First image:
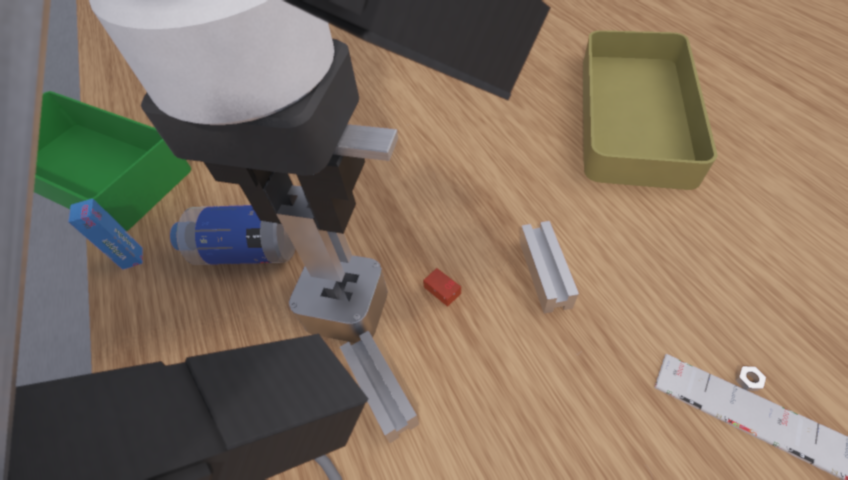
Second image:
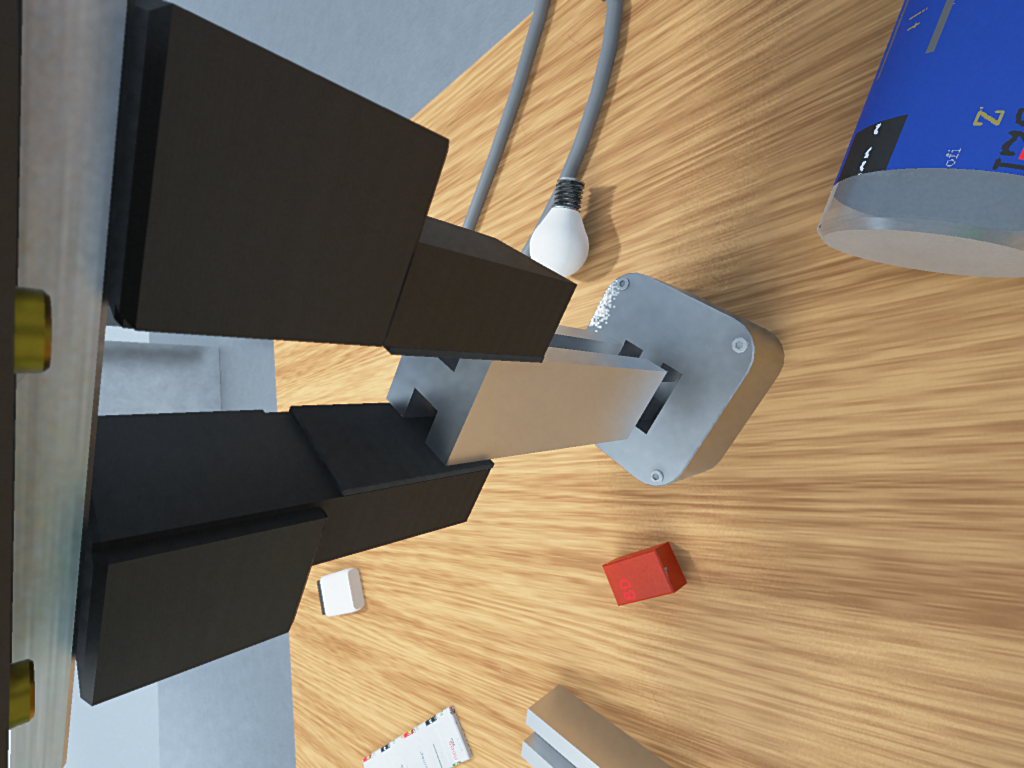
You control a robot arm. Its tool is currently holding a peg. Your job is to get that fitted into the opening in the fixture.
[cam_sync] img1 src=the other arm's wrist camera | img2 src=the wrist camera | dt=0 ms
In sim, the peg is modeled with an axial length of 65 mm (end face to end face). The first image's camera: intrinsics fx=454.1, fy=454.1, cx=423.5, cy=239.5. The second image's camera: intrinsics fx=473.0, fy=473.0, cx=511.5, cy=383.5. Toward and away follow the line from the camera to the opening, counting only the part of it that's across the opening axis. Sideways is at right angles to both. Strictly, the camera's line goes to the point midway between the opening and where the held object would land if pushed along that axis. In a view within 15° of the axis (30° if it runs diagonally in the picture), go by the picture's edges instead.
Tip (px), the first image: [331, 265]
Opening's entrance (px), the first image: [340, 285]
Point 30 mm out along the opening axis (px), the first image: [329, 261]
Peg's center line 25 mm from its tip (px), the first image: [321, 243]
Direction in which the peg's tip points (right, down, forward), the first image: [0.09, 0.59, 0.80]
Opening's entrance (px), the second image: [636, 386]
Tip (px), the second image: [616, 385]
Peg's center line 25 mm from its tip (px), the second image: [564, 383]
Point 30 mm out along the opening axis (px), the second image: [583, 385]
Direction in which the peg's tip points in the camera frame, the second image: [0.67, 0.02, 0.75]
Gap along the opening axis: 19.6 mm
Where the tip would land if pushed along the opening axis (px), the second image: [648, 385]
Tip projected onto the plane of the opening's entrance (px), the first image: [338, 280]

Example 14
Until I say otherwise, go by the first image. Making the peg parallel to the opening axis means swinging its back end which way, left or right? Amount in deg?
0°

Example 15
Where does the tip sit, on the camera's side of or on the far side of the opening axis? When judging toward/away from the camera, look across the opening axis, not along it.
Far side

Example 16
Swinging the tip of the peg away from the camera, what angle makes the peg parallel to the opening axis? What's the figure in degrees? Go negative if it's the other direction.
1
